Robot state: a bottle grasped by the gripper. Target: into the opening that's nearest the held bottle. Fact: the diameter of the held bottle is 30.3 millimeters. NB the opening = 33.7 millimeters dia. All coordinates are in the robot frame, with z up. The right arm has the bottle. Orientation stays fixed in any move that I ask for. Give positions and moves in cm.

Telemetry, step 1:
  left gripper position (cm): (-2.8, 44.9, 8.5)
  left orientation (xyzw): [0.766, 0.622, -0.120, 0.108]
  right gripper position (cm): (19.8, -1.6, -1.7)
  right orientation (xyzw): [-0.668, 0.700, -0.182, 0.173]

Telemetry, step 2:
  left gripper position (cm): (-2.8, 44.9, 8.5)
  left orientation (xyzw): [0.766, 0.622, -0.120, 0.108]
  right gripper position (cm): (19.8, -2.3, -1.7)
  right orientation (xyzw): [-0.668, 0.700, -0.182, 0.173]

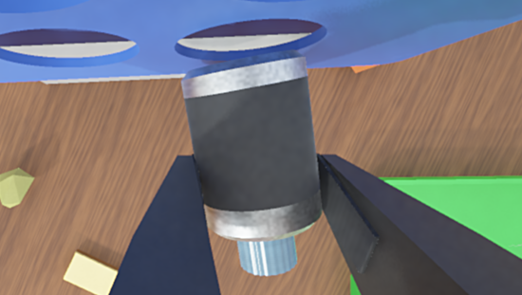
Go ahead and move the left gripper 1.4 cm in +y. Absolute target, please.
(-2.8, 46.3, 8.5)

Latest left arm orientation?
[0.766, 0.622, -0.120, 0.108]
